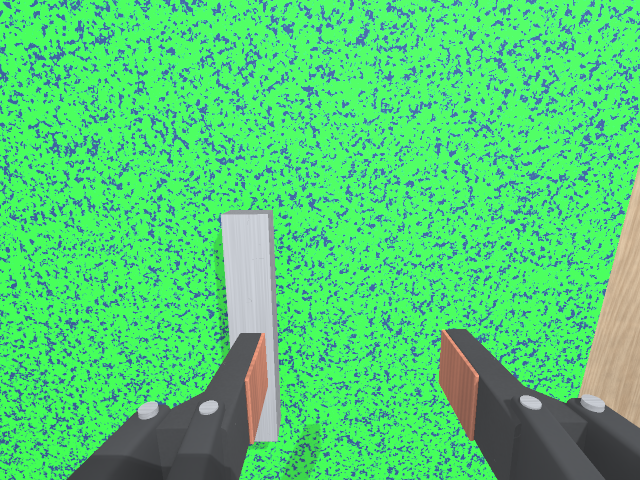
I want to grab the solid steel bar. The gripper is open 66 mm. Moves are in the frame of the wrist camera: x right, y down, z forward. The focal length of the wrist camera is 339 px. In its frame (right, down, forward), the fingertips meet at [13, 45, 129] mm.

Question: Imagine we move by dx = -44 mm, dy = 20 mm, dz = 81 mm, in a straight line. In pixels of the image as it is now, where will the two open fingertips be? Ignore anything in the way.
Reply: [216, 345] and [322, 343]

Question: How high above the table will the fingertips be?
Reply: 28 mm

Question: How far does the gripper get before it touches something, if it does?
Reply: All the way
